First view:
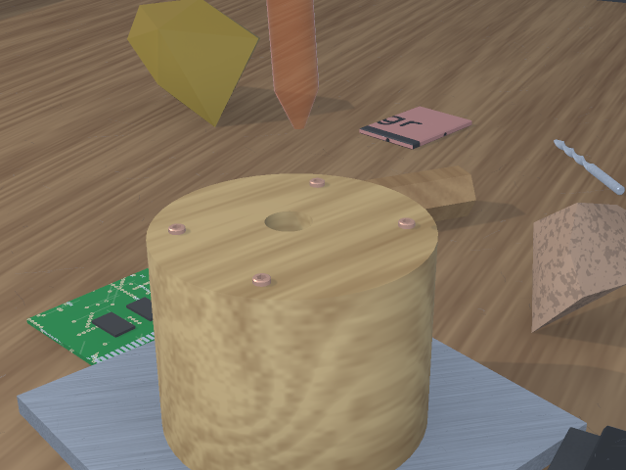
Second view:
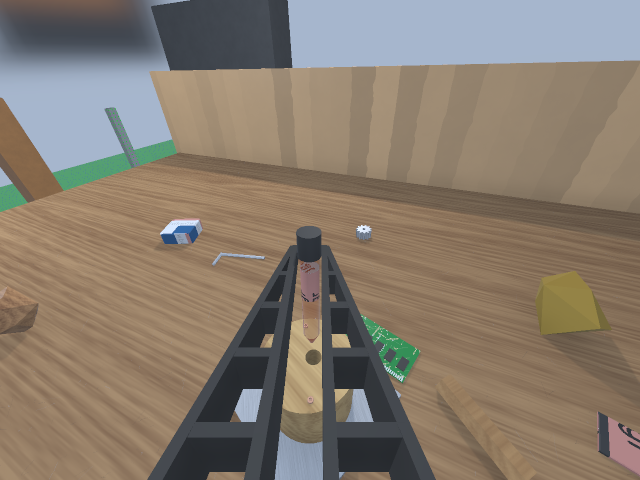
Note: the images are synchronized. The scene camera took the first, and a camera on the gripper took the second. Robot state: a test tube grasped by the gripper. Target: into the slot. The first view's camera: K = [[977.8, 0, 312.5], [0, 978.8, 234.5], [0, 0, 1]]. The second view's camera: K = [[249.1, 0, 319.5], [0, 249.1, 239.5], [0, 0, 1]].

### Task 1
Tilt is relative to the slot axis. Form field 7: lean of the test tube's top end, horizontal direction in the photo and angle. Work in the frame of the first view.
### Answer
Left, 3°
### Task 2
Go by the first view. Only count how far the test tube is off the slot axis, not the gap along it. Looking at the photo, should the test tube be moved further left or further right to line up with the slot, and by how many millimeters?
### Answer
Further left, 3.0 mm
